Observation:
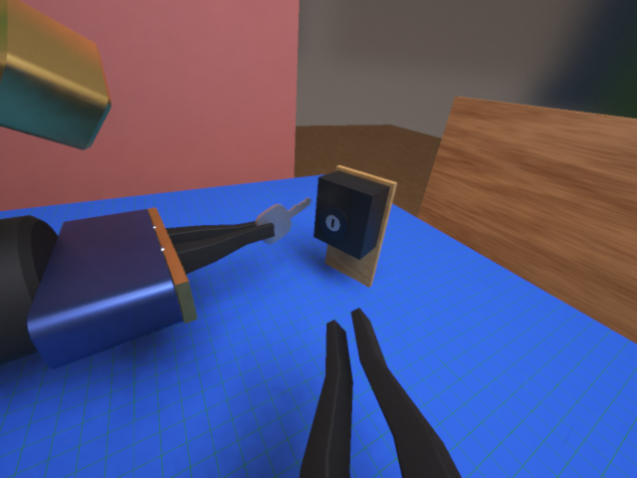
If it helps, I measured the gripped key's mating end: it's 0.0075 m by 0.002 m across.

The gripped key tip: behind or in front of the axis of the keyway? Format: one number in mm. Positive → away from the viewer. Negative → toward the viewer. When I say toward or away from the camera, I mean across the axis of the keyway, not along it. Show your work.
Tip at (310, 199), keyway at (332, 223)
Gap along the axis ≈ 2.5 mm
Pushed straight in, it lands at (312, 198)
Its miss has a component of 7.7 px away from the viewer
Scale that way ≈ 0.91 px/mm
Offset = 7.7 / 0.91 = 8.5 mm
Answer: 8.5
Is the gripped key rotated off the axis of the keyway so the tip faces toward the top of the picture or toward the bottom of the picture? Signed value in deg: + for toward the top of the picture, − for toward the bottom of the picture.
9
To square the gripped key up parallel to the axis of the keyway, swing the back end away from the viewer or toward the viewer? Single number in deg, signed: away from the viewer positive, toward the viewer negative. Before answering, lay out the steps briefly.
If it were straight, the gripped key would be seen about 45° from end-on
It's seen about 63° from end-on
Its back end leans 63 - 45 = 18° away from the viewer, so its tip points toward the viewer
Answer: -18
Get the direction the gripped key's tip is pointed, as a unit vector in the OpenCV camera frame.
[0.72, -0.57, 0.39]
